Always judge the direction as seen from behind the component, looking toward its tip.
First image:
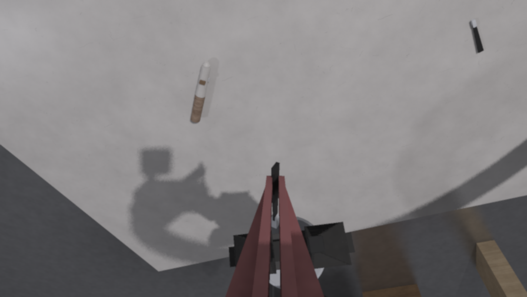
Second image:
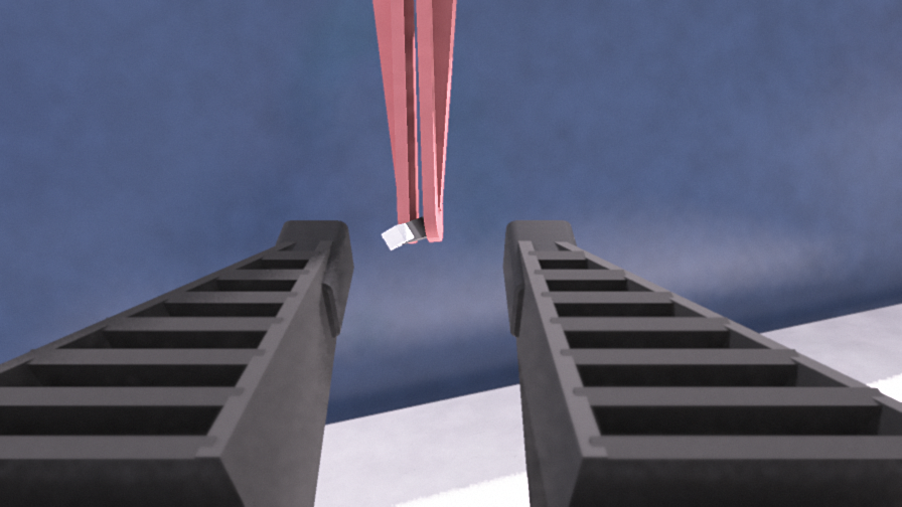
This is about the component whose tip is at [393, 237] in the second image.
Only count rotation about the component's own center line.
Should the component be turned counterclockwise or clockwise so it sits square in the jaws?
counterclockwise

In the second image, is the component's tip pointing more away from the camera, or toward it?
toward

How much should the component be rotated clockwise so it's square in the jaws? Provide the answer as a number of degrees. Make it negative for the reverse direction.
-26
